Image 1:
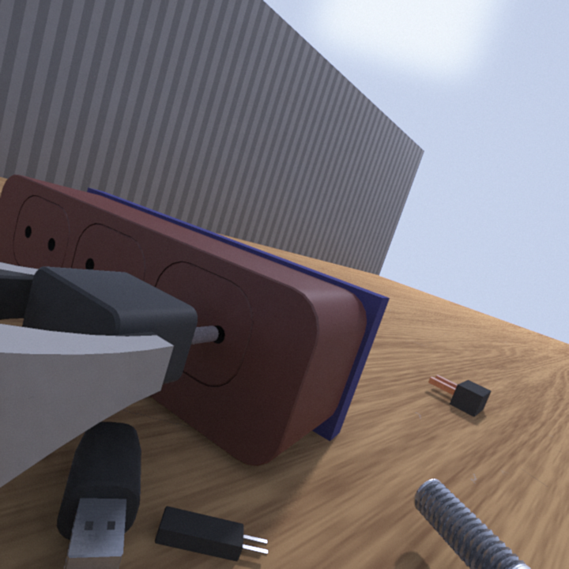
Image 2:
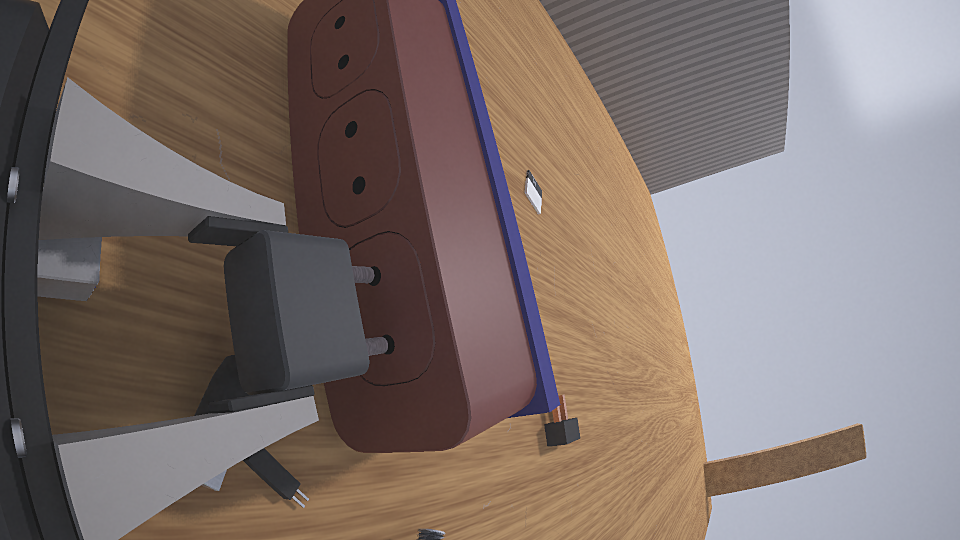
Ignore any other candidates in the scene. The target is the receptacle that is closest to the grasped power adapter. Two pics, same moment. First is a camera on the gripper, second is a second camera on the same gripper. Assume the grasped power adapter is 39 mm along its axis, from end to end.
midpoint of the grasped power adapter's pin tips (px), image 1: [190, 320]
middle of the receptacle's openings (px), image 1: [194, 322]
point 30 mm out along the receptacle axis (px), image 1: [107, 329]
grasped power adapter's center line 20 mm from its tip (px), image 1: [135, 324]
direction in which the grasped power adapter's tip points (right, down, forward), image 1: [0.49, 0.03, 0.87]
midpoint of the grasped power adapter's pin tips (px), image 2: [376, 309]
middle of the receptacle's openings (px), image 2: [380, 310]
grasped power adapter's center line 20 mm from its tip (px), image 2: [318, 312]
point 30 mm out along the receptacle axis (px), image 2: [289, 314]
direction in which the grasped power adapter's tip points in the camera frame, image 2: [0.49, 0.03, 0.87]
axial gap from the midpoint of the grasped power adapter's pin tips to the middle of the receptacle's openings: 2.1 mm
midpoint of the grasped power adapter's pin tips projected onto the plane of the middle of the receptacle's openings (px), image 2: [381, 309]
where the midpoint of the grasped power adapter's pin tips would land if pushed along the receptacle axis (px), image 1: [195, 320]

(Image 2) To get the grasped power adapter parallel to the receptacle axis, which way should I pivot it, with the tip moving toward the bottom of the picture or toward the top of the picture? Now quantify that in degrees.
0 degrees

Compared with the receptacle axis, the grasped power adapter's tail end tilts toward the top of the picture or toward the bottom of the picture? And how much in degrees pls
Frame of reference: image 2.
0 degrees

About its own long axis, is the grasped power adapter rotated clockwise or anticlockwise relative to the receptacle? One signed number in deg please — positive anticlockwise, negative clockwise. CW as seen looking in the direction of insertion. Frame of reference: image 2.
0

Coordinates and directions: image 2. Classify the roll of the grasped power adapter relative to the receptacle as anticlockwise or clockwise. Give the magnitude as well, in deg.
0 degrees

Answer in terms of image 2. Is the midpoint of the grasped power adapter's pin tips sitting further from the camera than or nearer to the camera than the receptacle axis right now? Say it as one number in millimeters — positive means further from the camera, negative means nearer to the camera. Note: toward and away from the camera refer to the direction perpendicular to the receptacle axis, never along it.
-0.5

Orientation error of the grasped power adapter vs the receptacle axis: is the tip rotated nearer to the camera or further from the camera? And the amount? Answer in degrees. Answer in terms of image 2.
0 degrees
